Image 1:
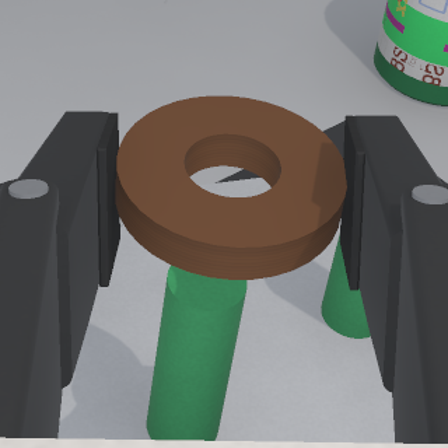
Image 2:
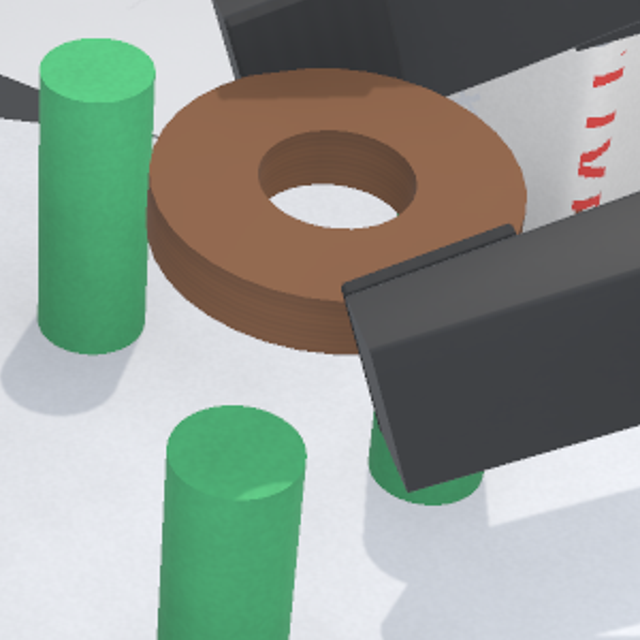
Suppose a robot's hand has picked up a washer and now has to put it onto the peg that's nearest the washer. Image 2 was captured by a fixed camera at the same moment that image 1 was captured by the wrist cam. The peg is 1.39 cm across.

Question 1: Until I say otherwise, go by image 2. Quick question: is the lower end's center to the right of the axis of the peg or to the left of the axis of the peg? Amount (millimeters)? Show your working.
Lower end at [330, 232], peg at [236, 451]
Gap along the axis ≈ 25.7 mm
Pushed straight on, it lands at [310, 437]
Its miss has a component of 72.4 px right
Scale that way ≈ 10.12 px/mm
Offset = 72.4 / 10.12 = 7.2 mm
Answer: 7.2 mm right

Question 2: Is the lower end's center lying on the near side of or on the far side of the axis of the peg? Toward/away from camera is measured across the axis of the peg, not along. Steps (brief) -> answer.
Image 2: lower end at [330, 232], peg at [236, 451]
Image 1: lower end at [228, 197], peg at [207, 279]
Let g be the gap along the axis, d the offset away from image 2's camera, and s the offset to the right in image 2
s ≈ 7.2 mm
In image 2 it looks 21.0 mm out along the axis: 0.74 g + 0.67 d - 0.01 s = 21.0
In image 1 it looks 1.1 mm across the axis (right is positive): 0.96 d - 0.26 s = 1.1
Solving: g = 25.7 mm, d = 3.1 mm
Answer: far side

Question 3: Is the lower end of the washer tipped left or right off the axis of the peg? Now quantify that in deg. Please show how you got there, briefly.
Lower end at [330, 232]
10 mm back along its center line: [341, 147]
If it were straight, that would be at [339, 145]
The difference has a component of 2.2 px right
At about 11.09 px/mm, that's 2.2 / 11.09 = 0.2 mm
Its top leans asin(0.2 / 10) = 1° that way, so its lower end points left
Answer: 1° left

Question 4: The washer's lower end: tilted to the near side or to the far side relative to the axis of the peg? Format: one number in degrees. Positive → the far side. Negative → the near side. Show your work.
Lower end at [330, 232]
10 mm back along its center line: [341, 147]
If it were straight, that would be at [339, 145]
The difference has a component of 2.0 px to the near side
At about 6.39 px/mm, that's 2.0 / 6.39 = 0.3 mm
Its top leans asin(0.3 / 10) = 2° that way, so its lower end points to the far side
Answer: 2
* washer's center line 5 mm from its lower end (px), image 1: [231, 172]
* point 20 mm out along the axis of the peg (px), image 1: [222, 191]
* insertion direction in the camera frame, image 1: [-0.14, 0.84, 0.52]
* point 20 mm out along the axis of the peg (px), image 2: [248, 294]
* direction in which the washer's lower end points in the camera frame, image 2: [-0.02, 0.75, 0.66]
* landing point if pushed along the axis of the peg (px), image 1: [208, 314]
